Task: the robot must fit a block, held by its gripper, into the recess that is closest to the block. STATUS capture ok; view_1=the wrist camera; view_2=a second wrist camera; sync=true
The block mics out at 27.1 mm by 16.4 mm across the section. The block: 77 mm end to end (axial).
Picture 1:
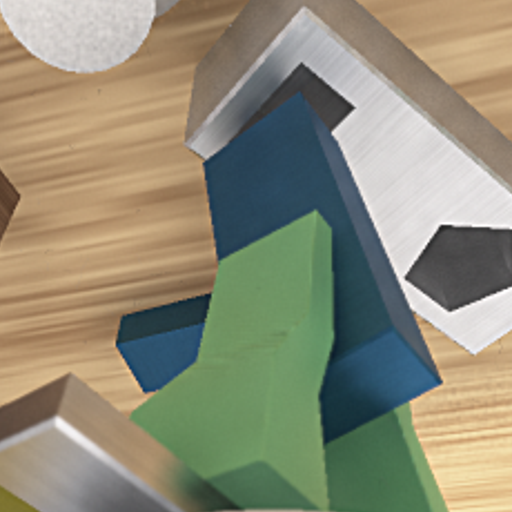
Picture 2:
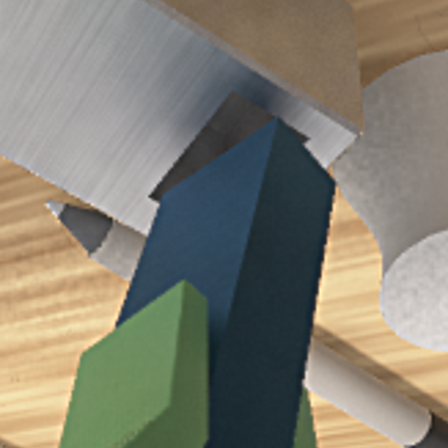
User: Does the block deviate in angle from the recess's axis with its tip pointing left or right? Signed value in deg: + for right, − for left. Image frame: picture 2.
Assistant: 8
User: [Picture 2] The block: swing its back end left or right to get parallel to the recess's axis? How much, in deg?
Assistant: Right, 8 degrees
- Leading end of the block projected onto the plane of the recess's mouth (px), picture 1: (269, 134)
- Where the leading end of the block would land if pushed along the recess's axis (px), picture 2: (248, 160)
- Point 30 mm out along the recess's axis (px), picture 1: (292, 194)
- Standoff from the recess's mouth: 8.5 mm
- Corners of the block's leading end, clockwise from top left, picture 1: (205, 161), (298, 93), (334, 141), (244, 203)
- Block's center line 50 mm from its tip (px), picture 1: (309, 288)
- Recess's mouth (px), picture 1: (287, 128)
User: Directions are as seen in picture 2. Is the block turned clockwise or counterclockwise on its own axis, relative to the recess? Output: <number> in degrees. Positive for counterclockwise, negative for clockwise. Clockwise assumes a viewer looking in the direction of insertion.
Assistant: -14
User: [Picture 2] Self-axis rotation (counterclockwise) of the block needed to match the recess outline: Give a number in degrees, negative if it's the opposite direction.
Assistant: 14
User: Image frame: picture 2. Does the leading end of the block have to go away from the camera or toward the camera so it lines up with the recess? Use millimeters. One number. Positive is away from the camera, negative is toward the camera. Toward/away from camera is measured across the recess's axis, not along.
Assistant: 1.9
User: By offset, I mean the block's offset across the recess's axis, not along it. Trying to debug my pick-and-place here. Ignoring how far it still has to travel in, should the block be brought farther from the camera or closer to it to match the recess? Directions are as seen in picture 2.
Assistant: Farther
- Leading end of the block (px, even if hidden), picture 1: (270, 151)
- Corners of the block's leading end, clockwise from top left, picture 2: (167, 193), (278, 117), (332, 180), (219, 247)
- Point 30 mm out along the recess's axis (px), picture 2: (218, 271)
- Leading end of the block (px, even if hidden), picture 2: (246, 187)
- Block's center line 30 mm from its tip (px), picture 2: (217, 294)
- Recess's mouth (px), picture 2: (225, 168)
